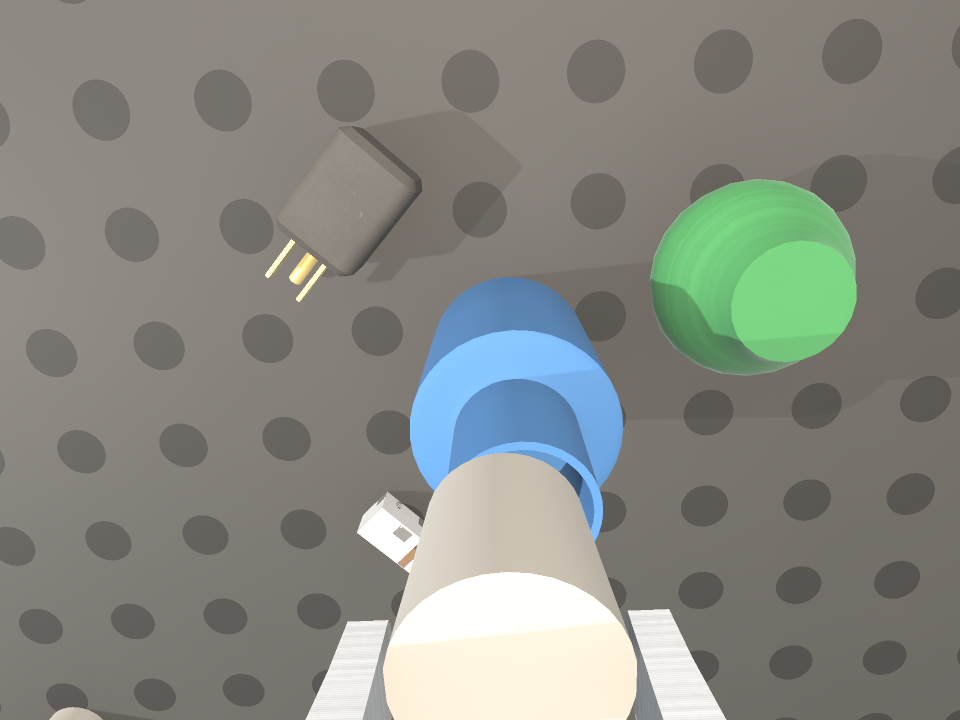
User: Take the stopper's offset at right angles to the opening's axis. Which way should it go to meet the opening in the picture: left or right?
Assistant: Right
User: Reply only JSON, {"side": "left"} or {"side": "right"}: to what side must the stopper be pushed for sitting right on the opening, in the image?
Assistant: {"side": "right"}
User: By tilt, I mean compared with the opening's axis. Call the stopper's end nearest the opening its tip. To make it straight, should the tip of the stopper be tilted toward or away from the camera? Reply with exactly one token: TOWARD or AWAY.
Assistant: TOWARD
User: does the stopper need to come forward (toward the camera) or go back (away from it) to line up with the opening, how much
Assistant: back, 10 mm
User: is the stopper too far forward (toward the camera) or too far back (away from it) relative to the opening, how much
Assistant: too far forward, 10 mm
